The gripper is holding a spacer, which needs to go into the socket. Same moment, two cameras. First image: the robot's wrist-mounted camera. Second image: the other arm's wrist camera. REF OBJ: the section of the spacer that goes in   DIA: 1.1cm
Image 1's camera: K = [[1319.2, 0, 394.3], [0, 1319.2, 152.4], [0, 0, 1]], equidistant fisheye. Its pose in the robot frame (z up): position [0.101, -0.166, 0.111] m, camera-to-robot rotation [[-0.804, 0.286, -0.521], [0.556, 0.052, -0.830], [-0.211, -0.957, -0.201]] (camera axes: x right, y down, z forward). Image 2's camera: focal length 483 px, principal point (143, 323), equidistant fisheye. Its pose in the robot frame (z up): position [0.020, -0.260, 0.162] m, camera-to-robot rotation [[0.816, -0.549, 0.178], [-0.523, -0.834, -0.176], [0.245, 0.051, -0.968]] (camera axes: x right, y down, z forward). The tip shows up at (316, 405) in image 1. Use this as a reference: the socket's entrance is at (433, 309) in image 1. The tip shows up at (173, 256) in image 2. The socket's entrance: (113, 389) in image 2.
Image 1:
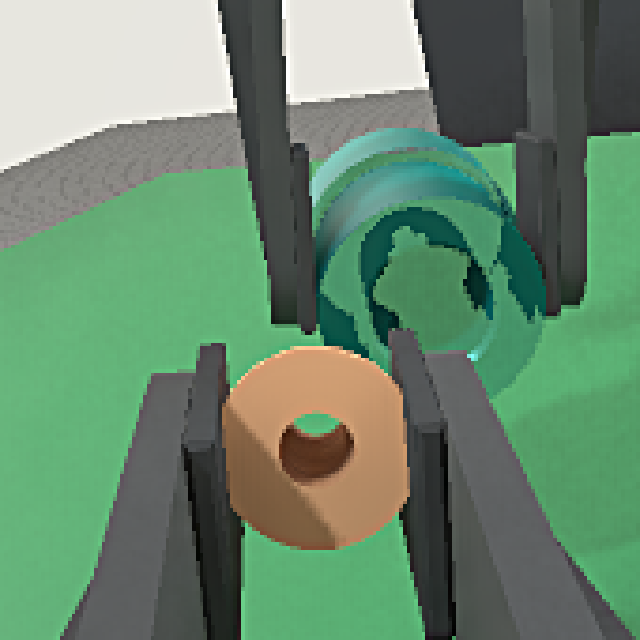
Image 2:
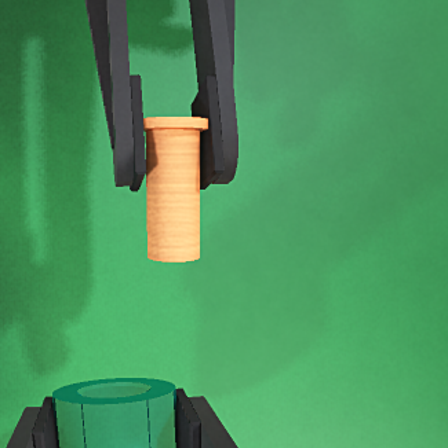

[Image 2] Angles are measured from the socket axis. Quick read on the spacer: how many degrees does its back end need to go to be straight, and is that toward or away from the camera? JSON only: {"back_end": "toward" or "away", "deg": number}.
{"back_end": "away", "deg": 15}
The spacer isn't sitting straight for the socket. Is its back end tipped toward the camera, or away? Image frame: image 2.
Toward
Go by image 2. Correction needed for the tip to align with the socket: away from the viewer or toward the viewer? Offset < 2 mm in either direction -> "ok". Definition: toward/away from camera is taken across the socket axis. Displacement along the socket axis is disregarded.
ok
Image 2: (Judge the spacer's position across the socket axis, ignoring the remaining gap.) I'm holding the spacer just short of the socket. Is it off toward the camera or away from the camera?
It's off away from the camera.
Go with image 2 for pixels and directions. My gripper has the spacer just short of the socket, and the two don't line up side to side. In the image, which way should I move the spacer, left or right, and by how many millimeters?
Left, 14.1 mm
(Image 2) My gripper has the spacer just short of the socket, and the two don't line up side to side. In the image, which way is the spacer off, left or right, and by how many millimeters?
Right, 14.1 mm
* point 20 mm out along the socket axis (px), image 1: (456, 368)
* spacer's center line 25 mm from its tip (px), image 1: (316, 443)
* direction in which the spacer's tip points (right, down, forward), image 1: [-0.06, 0.08, 1.00]
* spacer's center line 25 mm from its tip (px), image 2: (172, 137)
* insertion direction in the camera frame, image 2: [0.05, 1.00, 0.07]
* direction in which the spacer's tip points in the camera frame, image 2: [0.02, 0.95, 0.32]
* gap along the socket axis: 27.4 mm
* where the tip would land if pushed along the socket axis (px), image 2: (179, 384)
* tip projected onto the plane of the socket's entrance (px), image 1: (308, 318)
